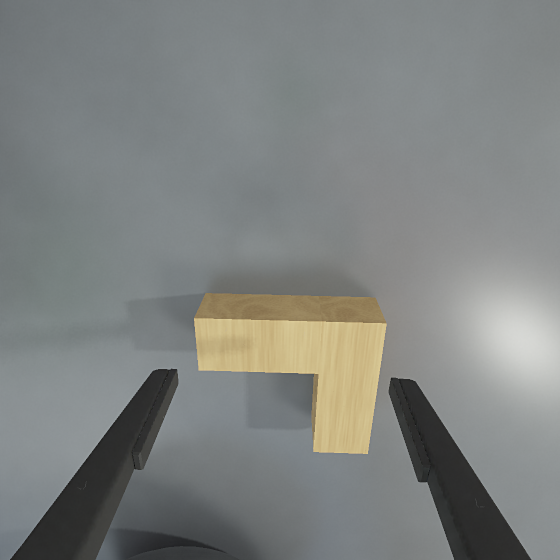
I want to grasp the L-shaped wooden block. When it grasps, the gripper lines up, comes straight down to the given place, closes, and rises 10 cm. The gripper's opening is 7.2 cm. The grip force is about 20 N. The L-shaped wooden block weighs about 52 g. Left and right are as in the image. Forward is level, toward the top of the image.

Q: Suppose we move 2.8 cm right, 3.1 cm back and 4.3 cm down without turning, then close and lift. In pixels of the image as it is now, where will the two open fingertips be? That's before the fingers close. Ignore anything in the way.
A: (267, 371) and (420, 377)

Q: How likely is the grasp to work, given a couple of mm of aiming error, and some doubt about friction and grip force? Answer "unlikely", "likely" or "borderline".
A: borderline

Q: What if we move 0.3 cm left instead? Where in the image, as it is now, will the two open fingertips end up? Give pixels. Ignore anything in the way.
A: (168, 375) and (379, 384)

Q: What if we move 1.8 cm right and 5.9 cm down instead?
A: (249, 297) and (400, 303)

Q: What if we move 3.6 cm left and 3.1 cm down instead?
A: (112, 327) and (285, 334)
